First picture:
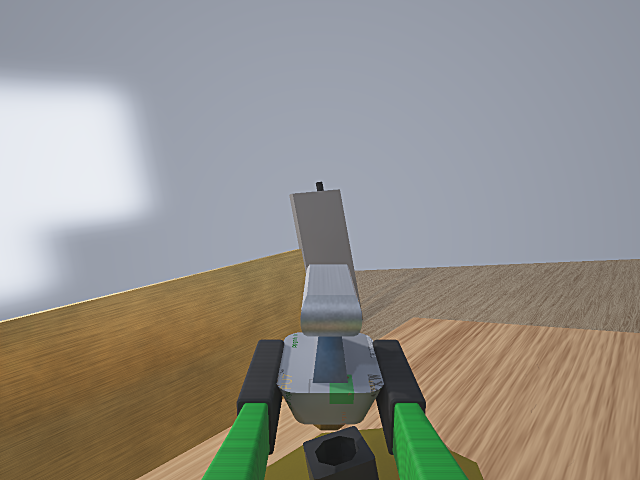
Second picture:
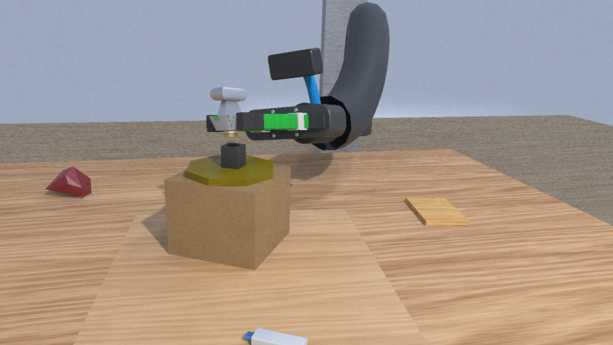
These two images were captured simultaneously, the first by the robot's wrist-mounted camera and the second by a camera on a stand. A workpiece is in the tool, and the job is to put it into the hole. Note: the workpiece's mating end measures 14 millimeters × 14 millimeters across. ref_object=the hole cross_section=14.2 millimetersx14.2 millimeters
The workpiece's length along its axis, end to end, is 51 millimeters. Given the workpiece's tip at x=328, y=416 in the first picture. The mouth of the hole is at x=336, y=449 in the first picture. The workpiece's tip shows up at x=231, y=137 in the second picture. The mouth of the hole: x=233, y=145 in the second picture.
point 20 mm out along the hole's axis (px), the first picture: x=326, y=392
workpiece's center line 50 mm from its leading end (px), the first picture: x=329, y=279
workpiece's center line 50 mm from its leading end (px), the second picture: x=228, y=89
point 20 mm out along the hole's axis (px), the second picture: x=233, y=126
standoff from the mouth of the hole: 9 mm
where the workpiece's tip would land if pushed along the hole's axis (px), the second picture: x=231, y=146
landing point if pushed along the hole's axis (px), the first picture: x=333, y=442
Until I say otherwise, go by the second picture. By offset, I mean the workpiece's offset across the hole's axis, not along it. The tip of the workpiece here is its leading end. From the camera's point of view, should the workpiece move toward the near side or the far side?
Toward the far side.
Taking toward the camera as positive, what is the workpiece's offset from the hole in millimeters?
4 mm
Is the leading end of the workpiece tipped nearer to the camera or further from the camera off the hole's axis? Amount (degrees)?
nearer, 13°
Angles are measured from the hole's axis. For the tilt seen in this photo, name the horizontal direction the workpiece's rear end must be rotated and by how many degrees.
Right, 2°
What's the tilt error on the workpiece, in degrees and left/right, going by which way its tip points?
2° right
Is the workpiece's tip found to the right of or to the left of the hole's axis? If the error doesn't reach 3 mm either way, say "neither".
neither
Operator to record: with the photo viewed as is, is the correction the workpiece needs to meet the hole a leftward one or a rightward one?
Rightward
